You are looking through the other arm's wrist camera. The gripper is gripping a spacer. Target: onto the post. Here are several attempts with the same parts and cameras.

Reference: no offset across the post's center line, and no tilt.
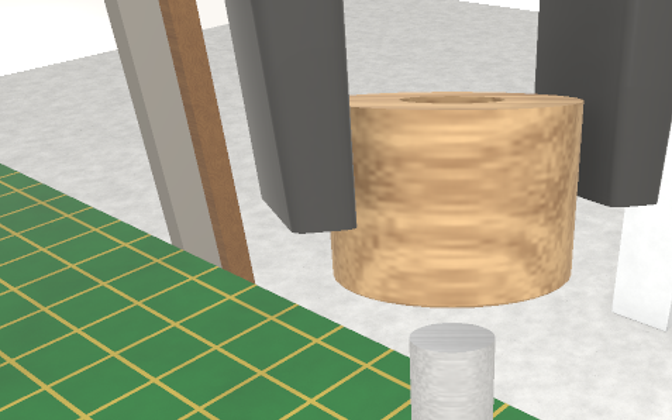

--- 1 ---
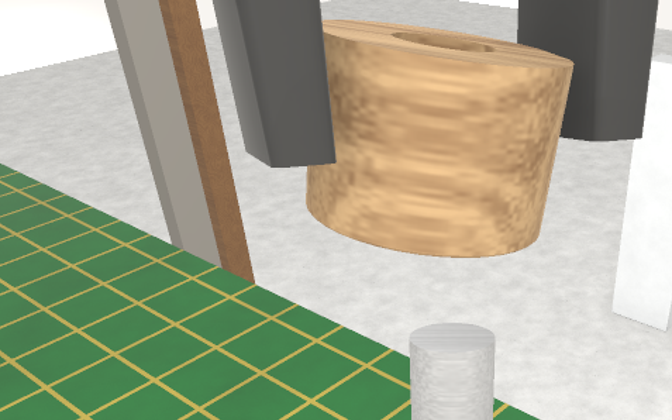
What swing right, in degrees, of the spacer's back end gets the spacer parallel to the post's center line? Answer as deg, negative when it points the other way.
-8
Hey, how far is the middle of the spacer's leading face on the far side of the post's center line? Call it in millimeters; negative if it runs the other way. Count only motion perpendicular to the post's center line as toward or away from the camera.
3.9
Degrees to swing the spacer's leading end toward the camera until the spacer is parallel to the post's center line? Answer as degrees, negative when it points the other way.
6
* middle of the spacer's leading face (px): (424, 215)
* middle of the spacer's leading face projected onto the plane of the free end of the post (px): (426, 326)

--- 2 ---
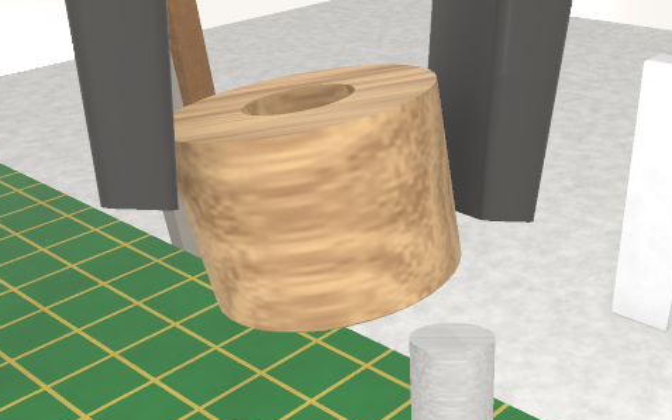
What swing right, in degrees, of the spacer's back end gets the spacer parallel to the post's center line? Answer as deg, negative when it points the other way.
8
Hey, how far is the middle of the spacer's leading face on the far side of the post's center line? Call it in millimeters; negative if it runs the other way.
-2.4
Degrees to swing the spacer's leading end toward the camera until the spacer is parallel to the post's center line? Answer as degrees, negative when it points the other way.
8
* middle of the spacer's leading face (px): (340, 272)
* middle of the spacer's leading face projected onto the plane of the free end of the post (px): (345, 346)

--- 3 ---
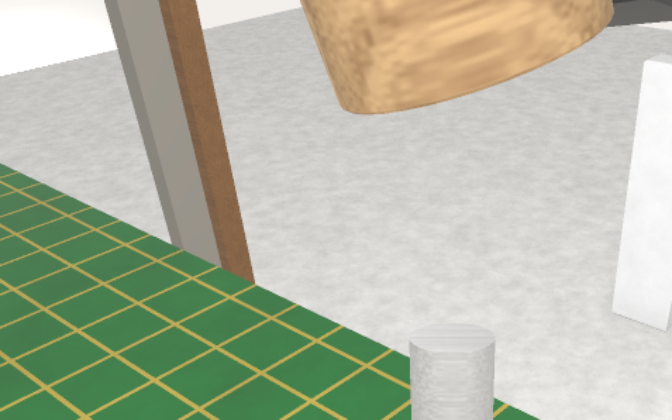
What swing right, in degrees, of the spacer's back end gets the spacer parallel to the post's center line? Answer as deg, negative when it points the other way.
17
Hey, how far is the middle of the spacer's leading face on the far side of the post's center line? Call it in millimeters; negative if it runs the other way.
-4.8
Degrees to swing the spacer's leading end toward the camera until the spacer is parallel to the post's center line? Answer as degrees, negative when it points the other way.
10
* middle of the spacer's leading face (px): (472, 58)
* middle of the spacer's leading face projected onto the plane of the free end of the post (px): (469, 351)

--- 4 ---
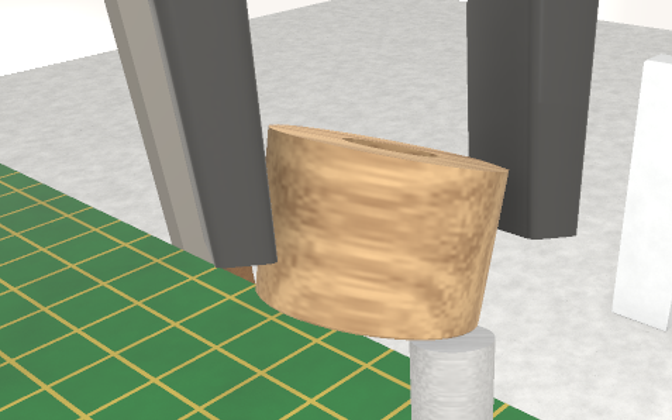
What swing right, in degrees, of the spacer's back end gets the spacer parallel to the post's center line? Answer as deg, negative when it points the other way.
-10
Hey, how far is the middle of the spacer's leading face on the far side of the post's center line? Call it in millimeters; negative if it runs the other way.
4.0
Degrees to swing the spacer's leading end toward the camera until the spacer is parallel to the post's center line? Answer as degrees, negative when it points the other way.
-3
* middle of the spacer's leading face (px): (369, 303)
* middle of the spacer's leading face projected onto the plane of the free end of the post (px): (370, 327)

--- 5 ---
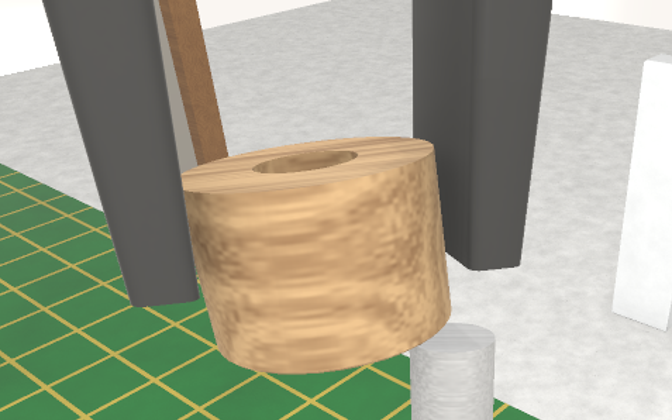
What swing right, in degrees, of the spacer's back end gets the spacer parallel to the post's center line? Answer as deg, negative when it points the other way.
6
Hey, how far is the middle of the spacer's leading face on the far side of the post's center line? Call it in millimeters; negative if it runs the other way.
-0.6
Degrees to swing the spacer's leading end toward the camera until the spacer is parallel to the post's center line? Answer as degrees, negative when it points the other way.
2
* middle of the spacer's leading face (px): (336, 323)
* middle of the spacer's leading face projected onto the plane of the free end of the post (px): (337, 341)

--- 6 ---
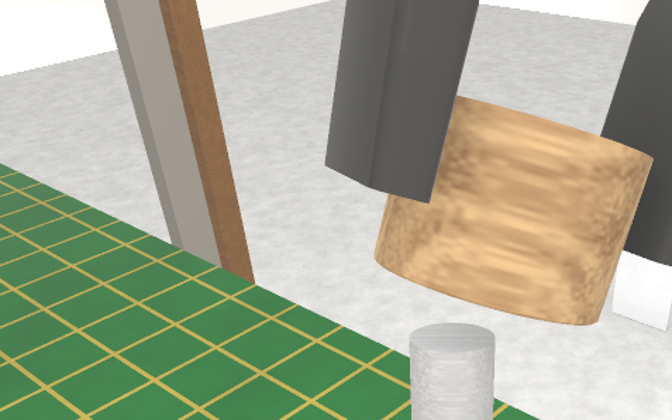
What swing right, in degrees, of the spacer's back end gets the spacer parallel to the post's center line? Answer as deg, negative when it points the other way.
-15
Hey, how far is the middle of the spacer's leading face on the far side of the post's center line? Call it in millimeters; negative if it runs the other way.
0.5
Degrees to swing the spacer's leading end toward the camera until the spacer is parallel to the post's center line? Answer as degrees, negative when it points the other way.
-8
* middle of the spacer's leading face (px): (486, 287)
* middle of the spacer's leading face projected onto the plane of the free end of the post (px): (485, 335)

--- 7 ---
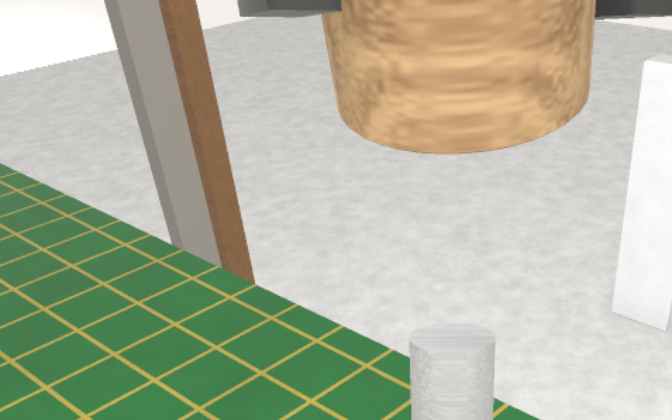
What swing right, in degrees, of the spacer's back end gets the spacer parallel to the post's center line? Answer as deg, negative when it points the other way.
4
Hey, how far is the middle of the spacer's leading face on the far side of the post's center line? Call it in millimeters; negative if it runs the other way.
3.7
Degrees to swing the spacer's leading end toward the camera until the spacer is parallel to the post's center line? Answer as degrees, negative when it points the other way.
20
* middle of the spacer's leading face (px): (462, 94)
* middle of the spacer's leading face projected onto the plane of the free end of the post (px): (461, 326)
